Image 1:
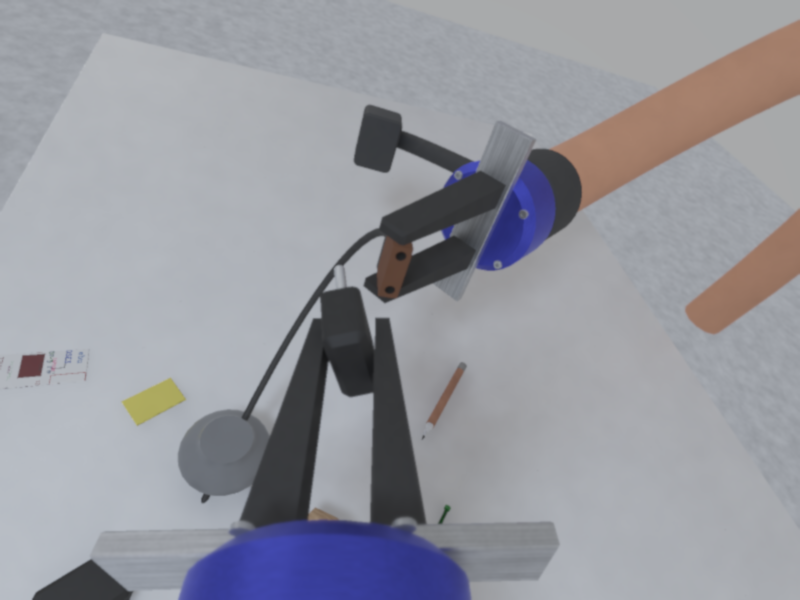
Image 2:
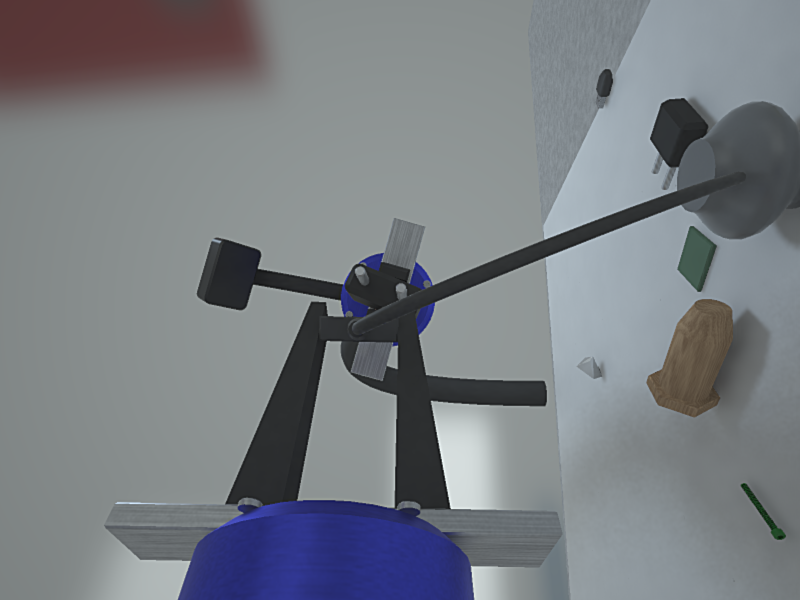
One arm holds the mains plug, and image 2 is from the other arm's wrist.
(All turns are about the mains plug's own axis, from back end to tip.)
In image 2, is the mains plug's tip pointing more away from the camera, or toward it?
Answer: toward
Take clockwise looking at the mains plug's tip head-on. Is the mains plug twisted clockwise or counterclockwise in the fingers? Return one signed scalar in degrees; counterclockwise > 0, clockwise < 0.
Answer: -7
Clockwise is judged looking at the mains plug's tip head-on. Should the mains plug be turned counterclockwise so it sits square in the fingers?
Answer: yes
